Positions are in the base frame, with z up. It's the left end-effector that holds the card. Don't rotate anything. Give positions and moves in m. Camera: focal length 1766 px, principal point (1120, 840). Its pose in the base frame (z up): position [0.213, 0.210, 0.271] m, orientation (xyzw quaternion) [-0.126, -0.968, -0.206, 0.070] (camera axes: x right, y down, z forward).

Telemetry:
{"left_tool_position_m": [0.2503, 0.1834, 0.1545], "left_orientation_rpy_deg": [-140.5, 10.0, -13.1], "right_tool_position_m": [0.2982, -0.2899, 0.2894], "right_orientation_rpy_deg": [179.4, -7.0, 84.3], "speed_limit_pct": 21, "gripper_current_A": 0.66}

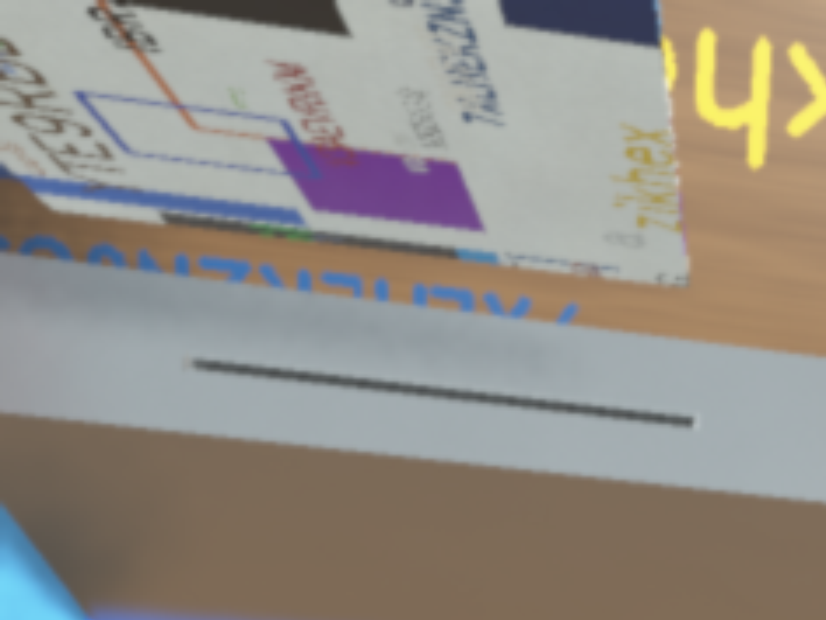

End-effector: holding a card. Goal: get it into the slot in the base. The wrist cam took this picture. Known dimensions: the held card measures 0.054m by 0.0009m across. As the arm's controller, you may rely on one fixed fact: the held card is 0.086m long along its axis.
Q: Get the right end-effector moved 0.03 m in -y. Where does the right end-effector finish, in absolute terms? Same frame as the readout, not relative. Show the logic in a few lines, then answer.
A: Now at [0.2982, -0.2899, 0.2894]
Move by [0.0000, -0.0300, 0.0000]
x: 0.2982 + 0.0000 = 0.2982
y: -0.2899 - 0.0300 = -0.3199
z: 0.2894 + 0.0000 = 0.2894
Answer: [0.2982, -0.3199, 0.2894]
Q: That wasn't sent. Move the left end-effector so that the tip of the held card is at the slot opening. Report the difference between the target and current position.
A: [0.0066, 0.0175, -0.0386]
